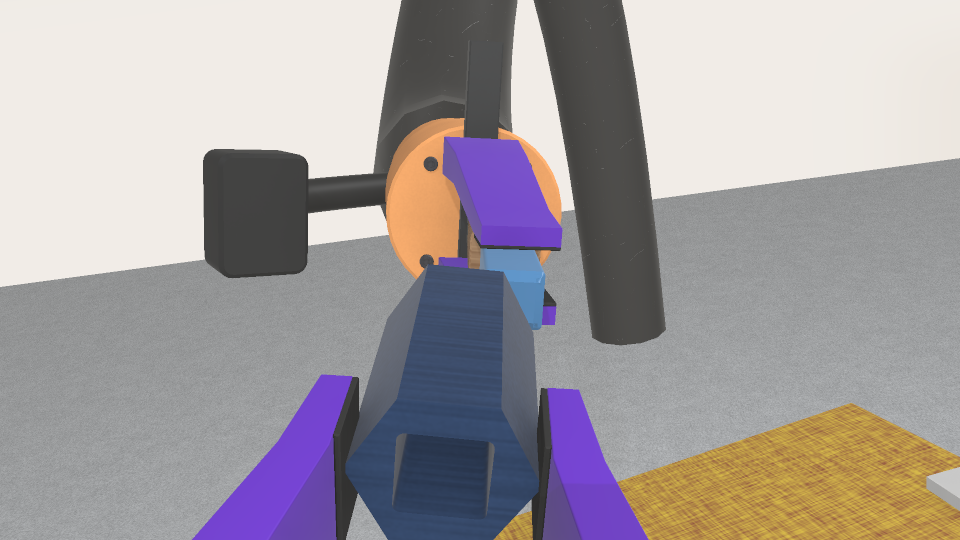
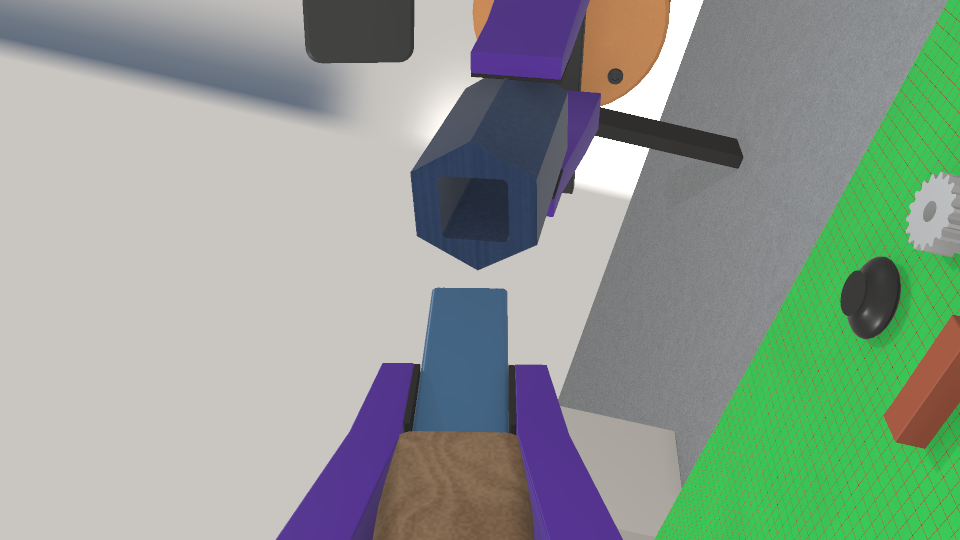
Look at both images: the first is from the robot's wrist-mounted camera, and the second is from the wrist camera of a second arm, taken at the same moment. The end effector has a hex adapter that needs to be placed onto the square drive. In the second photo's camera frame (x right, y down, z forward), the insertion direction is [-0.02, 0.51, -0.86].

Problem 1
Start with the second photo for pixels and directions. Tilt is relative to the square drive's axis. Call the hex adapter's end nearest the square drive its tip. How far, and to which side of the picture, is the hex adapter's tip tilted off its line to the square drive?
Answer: 11° to the left
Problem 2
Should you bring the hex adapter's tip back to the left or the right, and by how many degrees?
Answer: The right, 11°
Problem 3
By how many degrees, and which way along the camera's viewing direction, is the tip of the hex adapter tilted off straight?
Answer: 3° away from the camera
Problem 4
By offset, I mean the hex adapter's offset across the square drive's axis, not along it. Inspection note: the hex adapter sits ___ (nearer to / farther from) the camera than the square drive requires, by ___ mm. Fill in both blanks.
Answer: Nearer to, 11.0 mm
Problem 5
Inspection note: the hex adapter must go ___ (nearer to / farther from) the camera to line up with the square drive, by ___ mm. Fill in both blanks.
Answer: Farther from, 11.0 mm
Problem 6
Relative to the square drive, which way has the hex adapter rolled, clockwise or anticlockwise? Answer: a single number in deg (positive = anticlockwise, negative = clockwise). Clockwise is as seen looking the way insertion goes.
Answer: -2
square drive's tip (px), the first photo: (513, 302)
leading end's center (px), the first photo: (460, 325)
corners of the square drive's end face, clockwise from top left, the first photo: (490, 276), (540, 278), (537, 327), (487, 325)
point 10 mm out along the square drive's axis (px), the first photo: (517, 315)
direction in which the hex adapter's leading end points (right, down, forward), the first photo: [0.03, -0.40, 0.92]
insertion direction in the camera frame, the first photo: [-0.02, -0.22, 0.98]
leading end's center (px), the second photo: (473, 209)
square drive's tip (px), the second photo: (470, 312)
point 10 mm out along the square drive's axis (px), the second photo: (472, 282)
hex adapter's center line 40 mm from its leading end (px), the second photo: (513, 125)
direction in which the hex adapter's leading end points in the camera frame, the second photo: [-0.22, 0.54, -0.82]
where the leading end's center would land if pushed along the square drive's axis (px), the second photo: (470, 258)
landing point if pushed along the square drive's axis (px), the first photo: (460, 300)
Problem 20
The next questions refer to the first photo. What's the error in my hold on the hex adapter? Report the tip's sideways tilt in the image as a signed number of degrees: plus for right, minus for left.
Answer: 3°
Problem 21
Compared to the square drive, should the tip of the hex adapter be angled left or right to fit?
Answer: Left.
